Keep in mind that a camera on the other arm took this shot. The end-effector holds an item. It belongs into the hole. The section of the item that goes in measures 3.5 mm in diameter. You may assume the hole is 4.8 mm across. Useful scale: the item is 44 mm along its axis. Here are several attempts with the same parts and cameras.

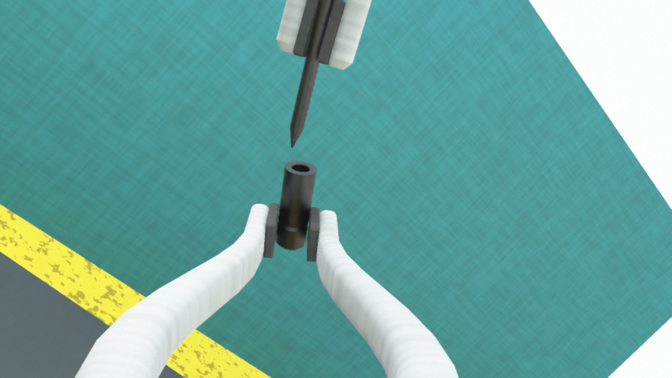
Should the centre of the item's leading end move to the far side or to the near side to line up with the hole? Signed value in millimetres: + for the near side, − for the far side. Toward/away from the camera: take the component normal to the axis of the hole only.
0.0
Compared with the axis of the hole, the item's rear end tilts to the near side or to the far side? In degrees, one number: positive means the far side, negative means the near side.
+4.4
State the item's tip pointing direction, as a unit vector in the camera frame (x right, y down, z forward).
[-0.25, 0.89, 0.37]

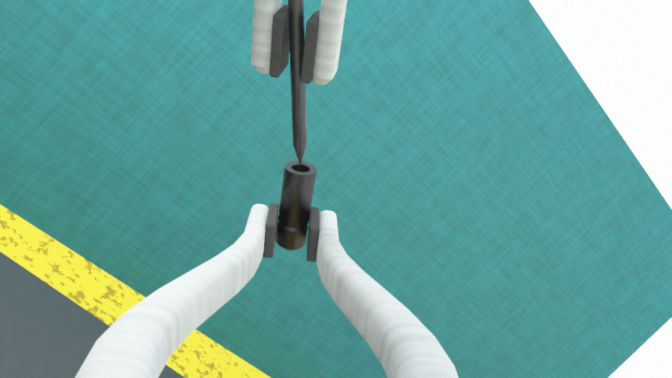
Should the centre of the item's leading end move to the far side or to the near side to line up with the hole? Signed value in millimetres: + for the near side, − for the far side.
-1.3
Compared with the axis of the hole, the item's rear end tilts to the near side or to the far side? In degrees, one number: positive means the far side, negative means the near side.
+2.0
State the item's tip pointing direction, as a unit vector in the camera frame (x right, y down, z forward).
[0.00, 0.90, 0.43]

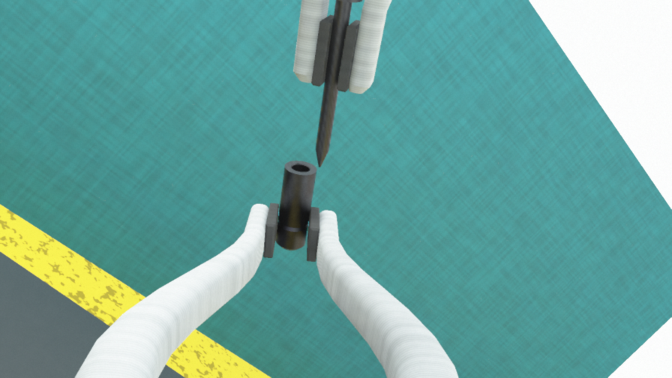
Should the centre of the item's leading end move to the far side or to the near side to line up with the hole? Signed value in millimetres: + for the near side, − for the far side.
-1.2
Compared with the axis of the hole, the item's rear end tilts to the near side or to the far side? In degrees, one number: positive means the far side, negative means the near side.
-6.6
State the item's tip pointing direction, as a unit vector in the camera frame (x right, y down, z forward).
[-0.14, 0.82, 0.55]

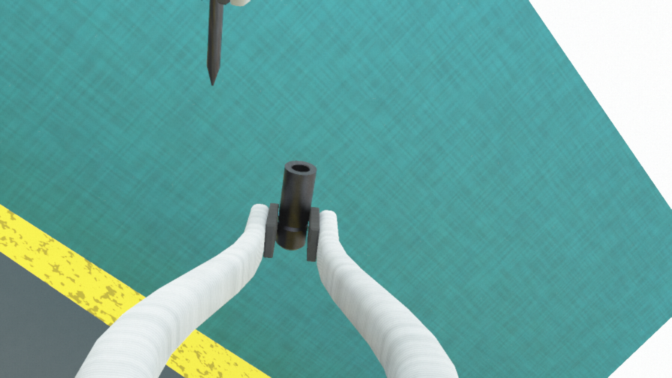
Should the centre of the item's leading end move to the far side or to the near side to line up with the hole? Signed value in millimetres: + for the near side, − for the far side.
+16.7
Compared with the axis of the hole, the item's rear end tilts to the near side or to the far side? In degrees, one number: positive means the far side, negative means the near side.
0.0
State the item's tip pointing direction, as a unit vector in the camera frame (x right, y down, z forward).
[-0.16, 0.88, 0.45]

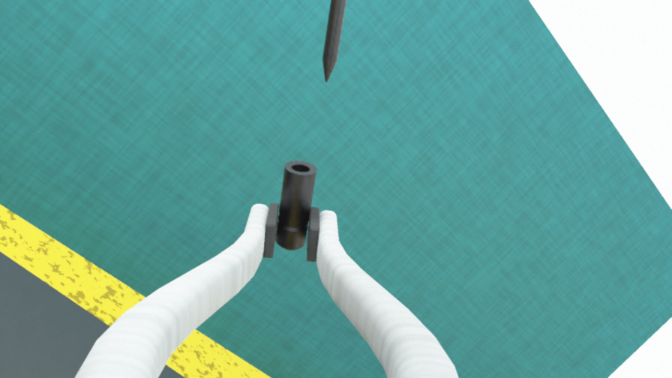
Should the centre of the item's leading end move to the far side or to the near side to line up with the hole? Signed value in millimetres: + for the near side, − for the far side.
+1.8
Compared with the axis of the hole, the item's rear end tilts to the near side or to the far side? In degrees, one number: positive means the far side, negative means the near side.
0.0
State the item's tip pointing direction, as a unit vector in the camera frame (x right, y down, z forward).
[-0.16, 0.88, 0.45]

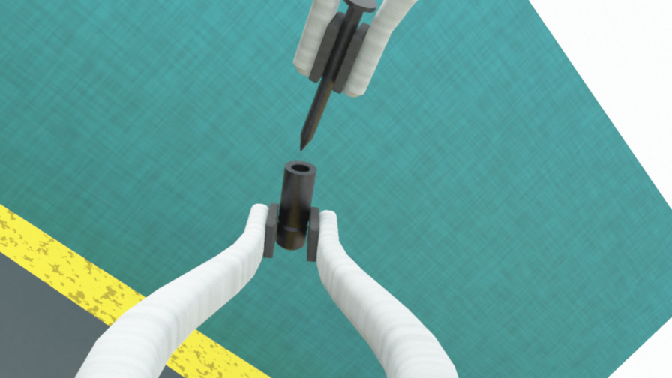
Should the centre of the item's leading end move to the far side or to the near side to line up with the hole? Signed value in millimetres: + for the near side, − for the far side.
+4.9
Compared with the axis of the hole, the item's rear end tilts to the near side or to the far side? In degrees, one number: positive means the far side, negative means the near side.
-14.8
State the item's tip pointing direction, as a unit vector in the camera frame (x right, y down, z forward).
[-0.33, 0.69, 0.64]

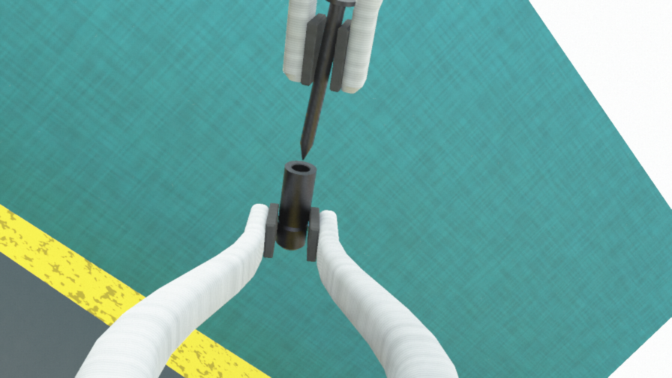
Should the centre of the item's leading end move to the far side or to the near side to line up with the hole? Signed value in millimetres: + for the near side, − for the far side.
+2.3
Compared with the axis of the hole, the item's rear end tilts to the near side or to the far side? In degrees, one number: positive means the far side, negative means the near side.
-10.6
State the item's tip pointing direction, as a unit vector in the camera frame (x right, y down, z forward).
[-0.22, 0.77, 0.60]

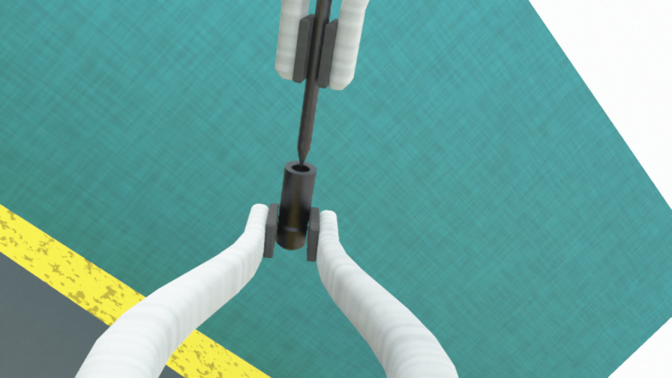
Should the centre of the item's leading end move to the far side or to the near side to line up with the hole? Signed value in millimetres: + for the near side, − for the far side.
0.0
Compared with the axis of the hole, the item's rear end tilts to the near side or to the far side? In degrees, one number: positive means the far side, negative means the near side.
0.0
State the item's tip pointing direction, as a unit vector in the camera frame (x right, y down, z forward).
[-0.16, 0.88, 0.45]
